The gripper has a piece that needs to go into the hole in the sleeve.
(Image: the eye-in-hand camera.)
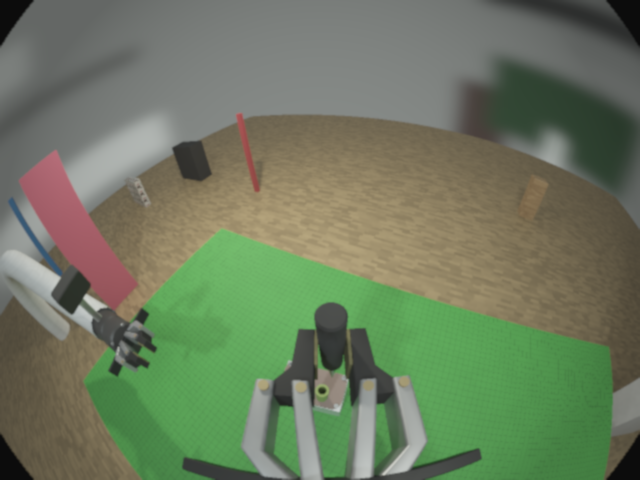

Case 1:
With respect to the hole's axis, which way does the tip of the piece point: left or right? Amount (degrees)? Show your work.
Tip at [332, 376]
50 mm back along its center line: [331, 358]
If it were straight, that would be at [336, 358]
The difference has a component of 4.2 px left
At about 1.7 px/mm, that's 4.2 / 1.7 = 2.5 mm
Its back end leans asin(2.5 / 50) = 3° that way, so its tip points right
Answer: right, 3 degrees

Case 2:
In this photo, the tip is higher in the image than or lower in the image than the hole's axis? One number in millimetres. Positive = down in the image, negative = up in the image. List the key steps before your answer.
Tip at [332, 376], hole at [322, 390]
Gap along the axis ≈ 70.7 mm
Pushed straight in, it lands at [329, 390]
Its miss has a component of 0.3 px up in the image
Scale that way ≈ 0.88 px/mm
Offset = 0.3 / 0.88 = 0.3 mm
Answer: -0.3

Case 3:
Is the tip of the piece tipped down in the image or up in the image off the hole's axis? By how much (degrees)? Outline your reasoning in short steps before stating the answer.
Tip at [332, 376]
50 mm back along its center line: [331, 358]
If it were straight, that would be at [336, 358]
The difference has a component of 0.0 px down in the image
At about 1.56 px/mm, that's 0.0 / 1.56 = 0.0 mm
Its back end leans asin(0.0 / 50) = 0° that way
Answer: 0 degrees

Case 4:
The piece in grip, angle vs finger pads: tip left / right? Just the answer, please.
right
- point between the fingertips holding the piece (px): [331, 339]
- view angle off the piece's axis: 13 degrees
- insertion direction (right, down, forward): [0.00, 0.72, 0.69]
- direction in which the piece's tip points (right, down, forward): [0.05, 0.72, 0.69]
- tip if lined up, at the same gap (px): [323, 376]
